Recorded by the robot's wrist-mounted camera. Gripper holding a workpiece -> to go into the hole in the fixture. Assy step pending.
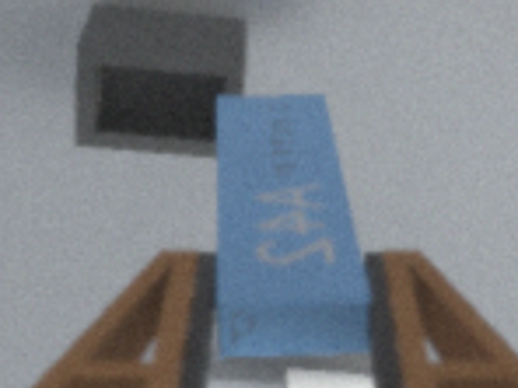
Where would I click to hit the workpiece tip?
(271, 115)

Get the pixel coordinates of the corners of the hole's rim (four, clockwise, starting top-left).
(95, 64), (227, 76), (221, 142), (93, 131)

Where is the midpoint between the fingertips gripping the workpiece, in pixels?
(290, 271)

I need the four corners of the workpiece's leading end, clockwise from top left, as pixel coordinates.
(217, 95), (324, 93), (323, 135), (218, 137)

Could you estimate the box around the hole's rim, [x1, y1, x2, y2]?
[93, 64, 227, 142]

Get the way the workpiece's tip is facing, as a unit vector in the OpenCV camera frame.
[-0.05, -0.49, 0.87]

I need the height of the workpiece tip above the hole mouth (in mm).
7.2 mm

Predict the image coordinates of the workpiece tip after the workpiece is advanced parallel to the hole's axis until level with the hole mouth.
(269, 99)

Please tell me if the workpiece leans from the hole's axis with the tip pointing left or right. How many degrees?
left, 1 deg

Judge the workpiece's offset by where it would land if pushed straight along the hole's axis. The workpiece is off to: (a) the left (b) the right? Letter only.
b

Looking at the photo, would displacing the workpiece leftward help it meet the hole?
Yes

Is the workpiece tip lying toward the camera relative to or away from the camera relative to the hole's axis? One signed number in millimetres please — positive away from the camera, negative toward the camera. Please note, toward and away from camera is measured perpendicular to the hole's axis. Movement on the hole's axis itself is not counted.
-1.8

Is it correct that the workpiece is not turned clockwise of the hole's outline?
Yes

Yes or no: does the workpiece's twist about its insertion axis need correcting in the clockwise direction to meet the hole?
Yes

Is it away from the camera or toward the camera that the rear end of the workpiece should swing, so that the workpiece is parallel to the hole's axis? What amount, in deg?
toward, 1 deg
